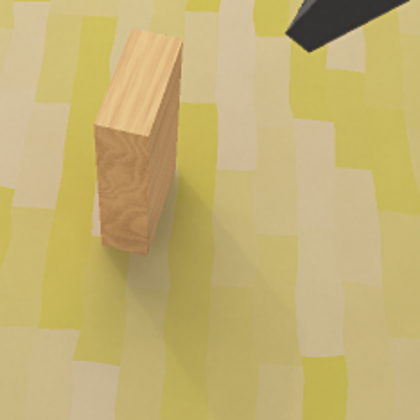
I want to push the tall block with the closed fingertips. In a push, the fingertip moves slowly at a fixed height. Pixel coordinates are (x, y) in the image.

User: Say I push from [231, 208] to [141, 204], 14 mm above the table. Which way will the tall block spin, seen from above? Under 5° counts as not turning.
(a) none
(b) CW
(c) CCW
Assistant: b

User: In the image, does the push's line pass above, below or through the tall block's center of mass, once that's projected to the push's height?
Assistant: Below it

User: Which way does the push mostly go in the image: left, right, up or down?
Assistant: left
